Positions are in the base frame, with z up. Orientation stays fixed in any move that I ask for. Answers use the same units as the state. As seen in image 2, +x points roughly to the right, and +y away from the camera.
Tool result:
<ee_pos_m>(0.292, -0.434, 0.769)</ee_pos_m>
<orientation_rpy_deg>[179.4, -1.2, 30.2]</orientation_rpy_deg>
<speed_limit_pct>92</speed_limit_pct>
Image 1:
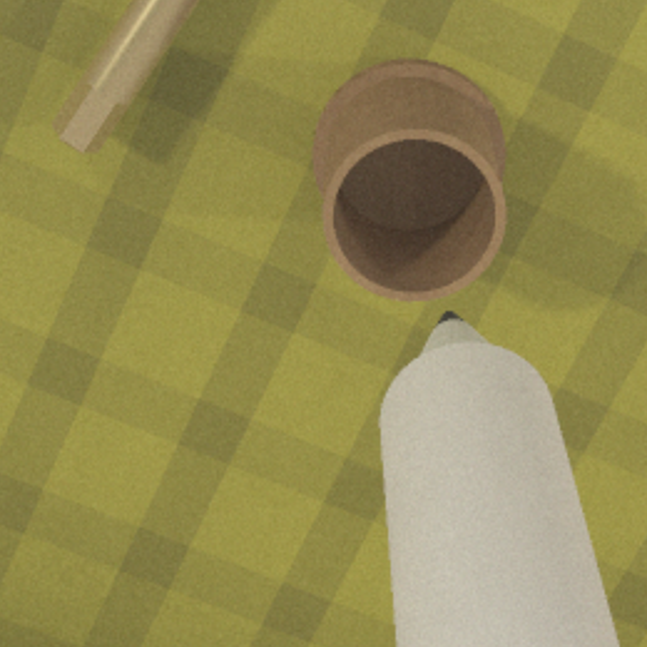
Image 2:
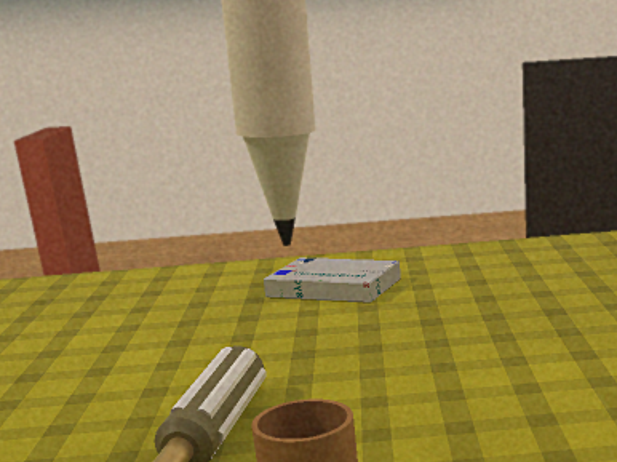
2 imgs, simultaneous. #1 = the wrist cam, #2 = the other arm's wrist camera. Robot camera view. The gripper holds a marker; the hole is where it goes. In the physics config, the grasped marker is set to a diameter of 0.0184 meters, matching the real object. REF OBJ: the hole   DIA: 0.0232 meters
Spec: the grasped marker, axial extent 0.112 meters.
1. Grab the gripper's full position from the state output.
(0.292, -0.434, 0.769)
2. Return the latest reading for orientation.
[179.4, -1.2, 30.2]
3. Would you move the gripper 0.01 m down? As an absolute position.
(0.292, -0.434, 0.759)
